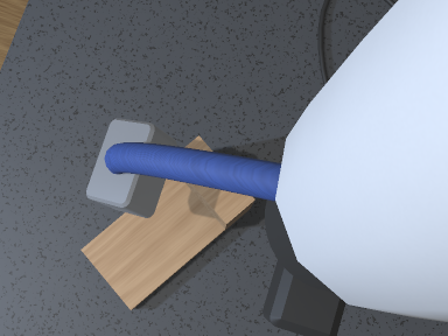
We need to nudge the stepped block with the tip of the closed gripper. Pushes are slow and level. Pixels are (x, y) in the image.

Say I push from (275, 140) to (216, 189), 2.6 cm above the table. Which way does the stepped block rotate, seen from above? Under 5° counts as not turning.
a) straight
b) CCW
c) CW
a
